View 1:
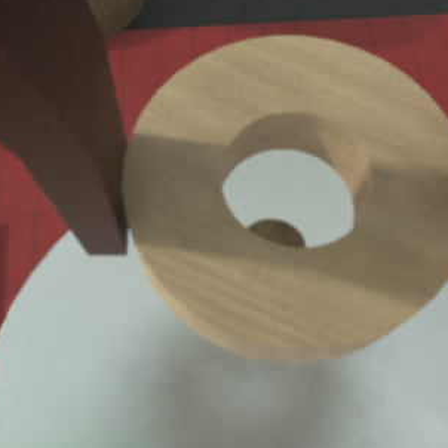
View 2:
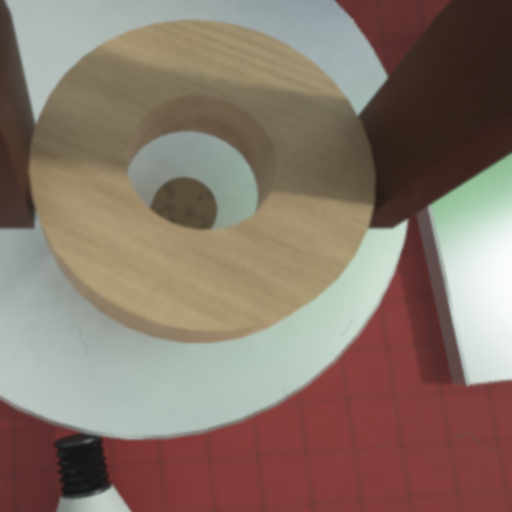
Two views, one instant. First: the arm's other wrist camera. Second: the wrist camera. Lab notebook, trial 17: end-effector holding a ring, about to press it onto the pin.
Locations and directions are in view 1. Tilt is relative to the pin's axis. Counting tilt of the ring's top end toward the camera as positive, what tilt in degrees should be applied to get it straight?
-9°

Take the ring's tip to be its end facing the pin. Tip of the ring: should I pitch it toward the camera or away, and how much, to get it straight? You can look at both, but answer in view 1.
Toward, 9°

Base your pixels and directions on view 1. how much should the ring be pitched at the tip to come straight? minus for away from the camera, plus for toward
+9°

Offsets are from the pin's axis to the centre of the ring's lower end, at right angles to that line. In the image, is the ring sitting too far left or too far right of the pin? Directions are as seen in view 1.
Right

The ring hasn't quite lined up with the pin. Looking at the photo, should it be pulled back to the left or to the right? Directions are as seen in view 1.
It should be pulled back to the left.

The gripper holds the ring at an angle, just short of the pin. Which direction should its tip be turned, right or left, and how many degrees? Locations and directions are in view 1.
Right, 3 degrees
